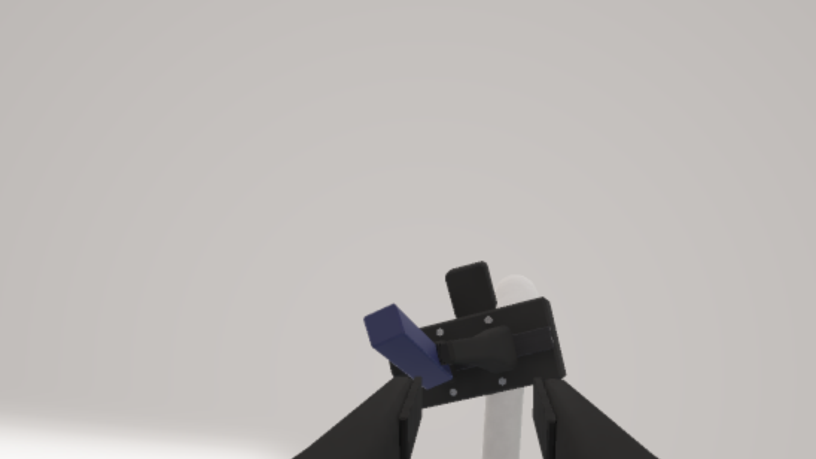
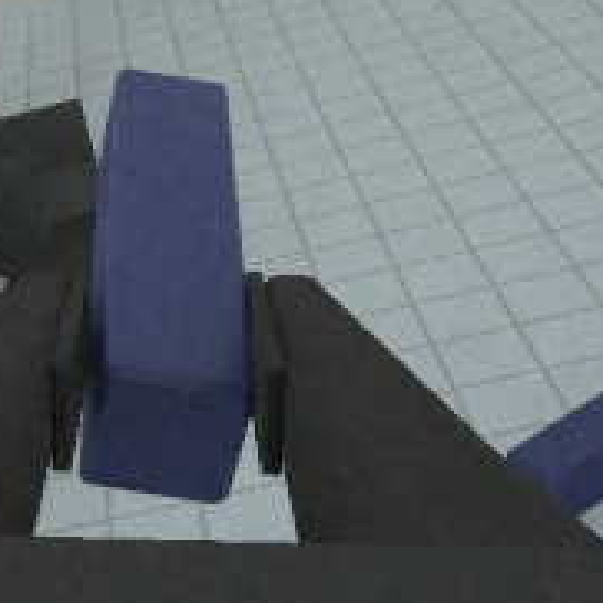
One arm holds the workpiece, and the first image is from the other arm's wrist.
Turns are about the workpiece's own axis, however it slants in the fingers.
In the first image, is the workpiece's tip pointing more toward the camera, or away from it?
Toward
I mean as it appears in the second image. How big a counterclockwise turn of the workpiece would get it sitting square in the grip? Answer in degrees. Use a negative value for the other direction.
+11
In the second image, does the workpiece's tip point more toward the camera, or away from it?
Away
